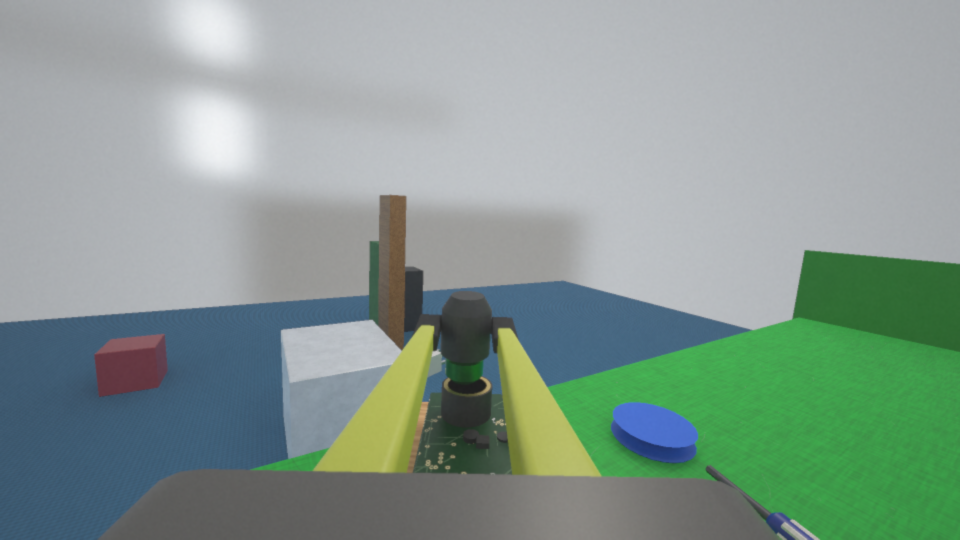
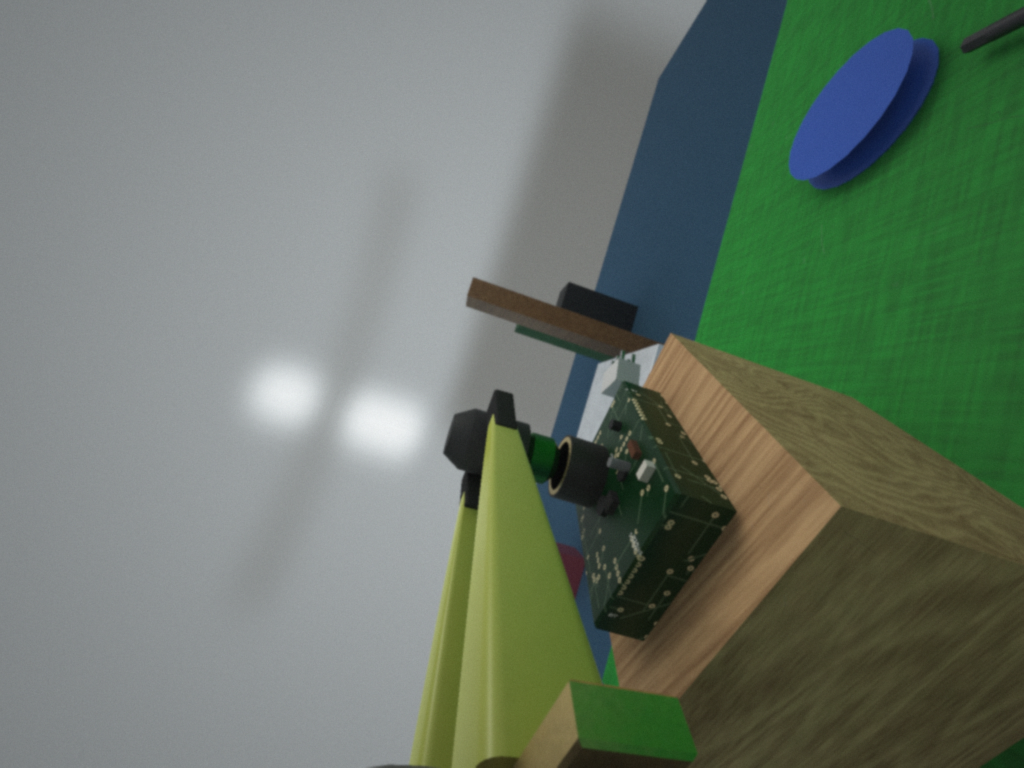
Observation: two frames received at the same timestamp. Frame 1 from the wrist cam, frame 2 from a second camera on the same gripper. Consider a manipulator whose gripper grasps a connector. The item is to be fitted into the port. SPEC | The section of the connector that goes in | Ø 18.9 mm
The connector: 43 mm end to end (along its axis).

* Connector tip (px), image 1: [463, 377]
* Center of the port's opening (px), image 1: [467, 384]
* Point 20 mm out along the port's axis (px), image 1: [469, 345]
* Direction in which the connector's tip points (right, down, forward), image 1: [-0.06, 0.98, 0.20]
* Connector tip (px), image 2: [552, 462]
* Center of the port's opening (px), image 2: [559, 465]
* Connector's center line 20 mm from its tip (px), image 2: [505, 449]
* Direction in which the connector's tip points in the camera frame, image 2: [0.94, 0.29, 0.16]
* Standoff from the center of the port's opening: 2 mm
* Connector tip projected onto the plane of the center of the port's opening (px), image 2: [557, 464]
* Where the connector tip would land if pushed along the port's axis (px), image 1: [463, 381]
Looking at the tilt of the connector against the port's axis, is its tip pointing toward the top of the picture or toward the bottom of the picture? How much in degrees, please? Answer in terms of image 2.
1° up
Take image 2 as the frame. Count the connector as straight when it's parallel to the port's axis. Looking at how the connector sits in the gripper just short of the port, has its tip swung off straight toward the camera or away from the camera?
Its tip has swung 3° away from the camera.
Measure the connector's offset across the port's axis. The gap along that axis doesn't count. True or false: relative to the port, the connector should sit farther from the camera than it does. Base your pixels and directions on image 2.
False
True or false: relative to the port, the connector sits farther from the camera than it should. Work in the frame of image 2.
True
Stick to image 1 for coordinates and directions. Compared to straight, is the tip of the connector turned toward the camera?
No
